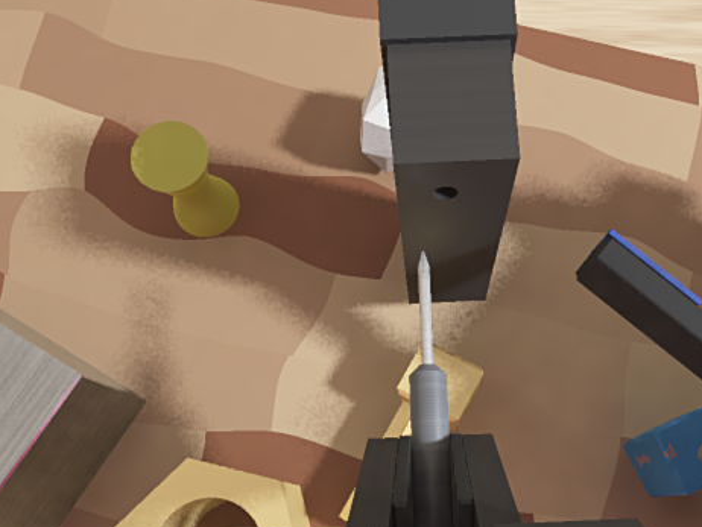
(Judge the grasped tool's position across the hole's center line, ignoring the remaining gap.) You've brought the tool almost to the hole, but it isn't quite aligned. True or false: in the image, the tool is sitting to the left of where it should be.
True

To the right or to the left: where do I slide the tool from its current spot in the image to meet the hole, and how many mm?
To the right, 4.4 mm

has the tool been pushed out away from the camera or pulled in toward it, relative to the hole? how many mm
pushed out away from the camera, 8.0 mm

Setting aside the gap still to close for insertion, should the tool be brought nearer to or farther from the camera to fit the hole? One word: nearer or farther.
nearer

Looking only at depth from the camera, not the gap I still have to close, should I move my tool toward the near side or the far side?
Toward the near side.
